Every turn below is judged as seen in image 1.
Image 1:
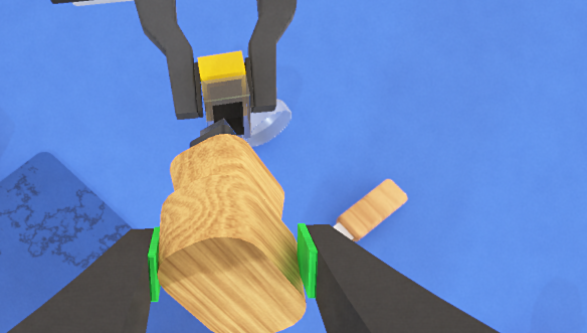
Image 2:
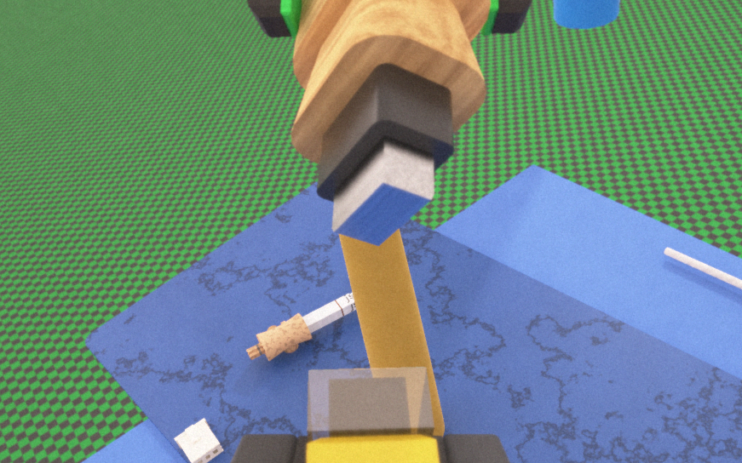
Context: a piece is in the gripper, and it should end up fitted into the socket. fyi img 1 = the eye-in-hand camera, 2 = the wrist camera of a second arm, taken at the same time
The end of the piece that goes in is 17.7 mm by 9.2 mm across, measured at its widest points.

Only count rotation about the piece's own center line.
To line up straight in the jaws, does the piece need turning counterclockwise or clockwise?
Clockwise
